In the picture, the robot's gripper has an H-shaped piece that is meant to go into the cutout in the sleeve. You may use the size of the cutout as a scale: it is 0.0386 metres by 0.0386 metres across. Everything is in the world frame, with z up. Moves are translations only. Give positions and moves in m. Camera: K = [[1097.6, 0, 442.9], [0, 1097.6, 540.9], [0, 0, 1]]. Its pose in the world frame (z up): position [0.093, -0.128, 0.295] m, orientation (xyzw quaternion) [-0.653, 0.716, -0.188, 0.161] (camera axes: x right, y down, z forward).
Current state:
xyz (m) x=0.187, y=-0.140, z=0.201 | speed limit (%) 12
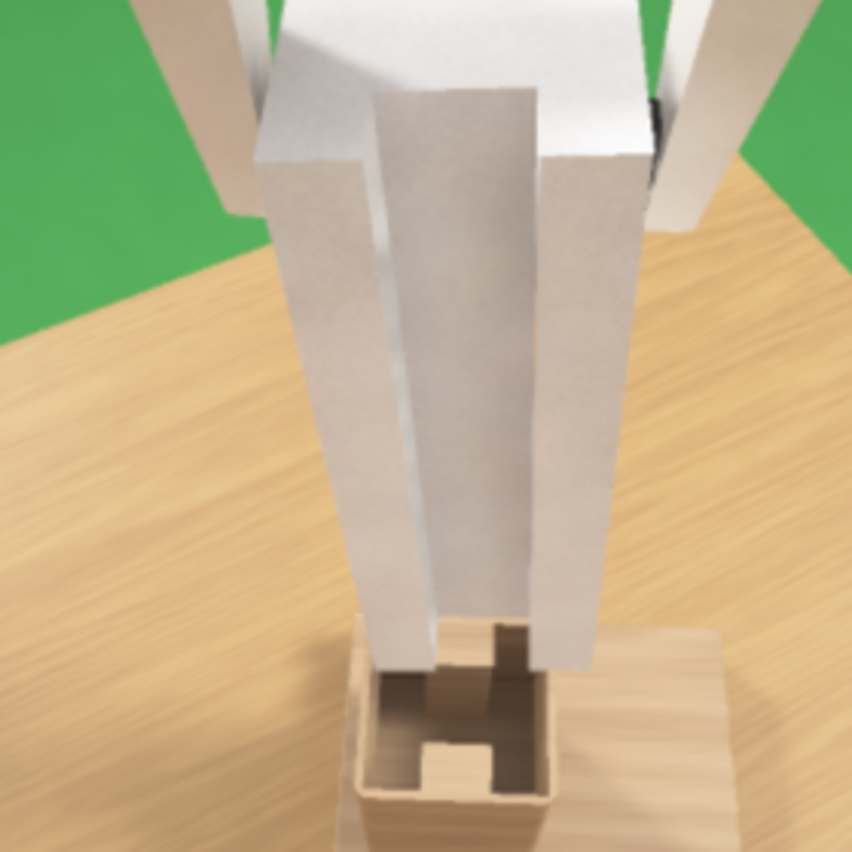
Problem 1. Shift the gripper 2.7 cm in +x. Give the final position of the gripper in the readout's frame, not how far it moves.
x=0.214, y=-0.140, z=0.201
